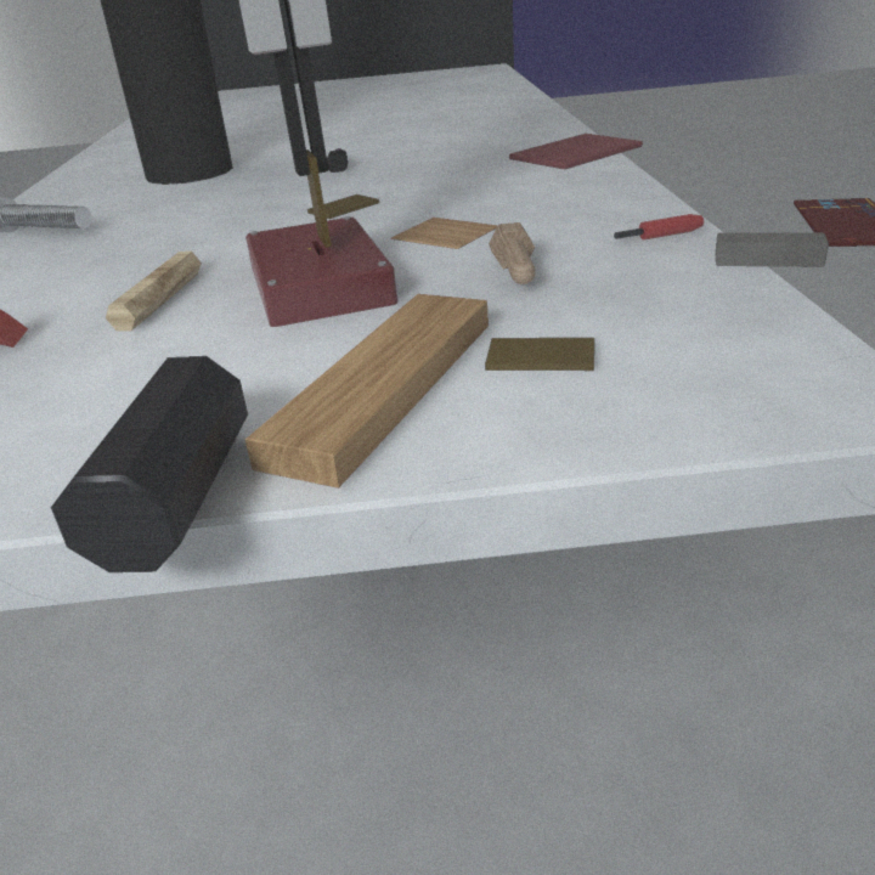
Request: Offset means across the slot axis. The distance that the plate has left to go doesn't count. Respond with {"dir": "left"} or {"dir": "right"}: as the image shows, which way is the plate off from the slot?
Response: {"dir": "right"}
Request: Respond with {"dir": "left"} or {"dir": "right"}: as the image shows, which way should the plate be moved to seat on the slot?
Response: {"dir": "left"}
